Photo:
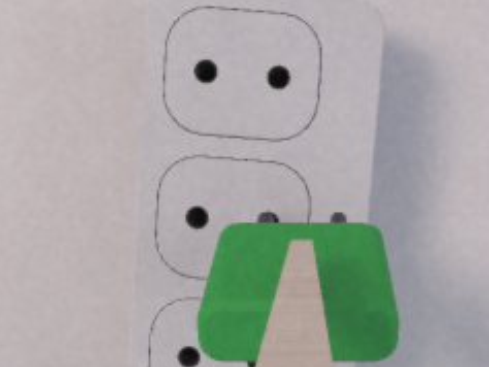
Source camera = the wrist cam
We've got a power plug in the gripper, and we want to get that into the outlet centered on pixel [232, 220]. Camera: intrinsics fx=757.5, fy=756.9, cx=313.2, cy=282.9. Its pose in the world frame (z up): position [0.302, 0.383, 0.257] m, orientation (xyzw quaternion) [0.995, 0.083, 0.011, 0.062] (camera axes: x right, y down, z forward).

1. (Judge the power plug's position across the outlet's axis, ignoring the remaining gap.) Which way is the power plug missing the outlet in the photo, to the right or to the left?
It's missing it to the right.
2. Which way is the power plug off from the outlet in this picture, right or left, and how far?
Right, 18.6 mm
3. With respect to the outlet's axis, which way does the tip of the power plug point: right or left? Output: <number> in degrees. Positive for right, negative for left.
+1
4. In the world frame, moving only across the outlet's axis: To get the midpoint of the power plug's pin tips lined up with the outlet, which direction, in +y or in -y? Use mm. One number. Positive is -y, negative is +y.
+3.7
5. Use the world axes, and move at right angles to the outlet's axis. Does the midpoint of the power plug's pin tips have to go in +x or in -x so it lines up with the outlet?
-x
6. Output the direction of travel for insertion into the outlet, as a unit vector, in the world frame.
[0.00, 0.00, -1.00]
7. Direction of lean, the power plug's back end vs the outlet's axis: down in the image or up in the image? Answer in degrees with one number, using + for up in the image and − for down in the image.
-20
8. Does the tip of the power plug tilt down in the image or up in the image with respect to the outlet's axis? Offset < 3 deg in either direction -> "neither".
Up
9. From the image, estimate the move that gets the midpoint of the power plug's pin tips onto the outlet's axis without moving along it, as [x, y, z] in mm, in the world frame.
[-18.2, -3.7, 0.0]
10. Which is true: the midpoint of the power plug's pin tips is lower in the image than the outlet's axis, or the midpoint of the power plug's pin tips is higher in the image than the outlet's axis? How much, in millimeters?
Higher, 0.6 mm
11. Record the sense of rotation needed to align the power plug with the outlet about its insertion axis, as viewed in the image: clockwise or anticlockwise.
clockwise
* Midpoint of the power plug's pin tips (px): x=302, y=218
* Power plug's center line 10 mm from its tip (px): x=301, y=234
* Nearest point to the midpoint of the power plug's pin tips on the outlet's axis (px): x=231, y=221
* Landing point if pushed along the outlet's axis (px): x=302, y=218
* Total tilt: 20 deg
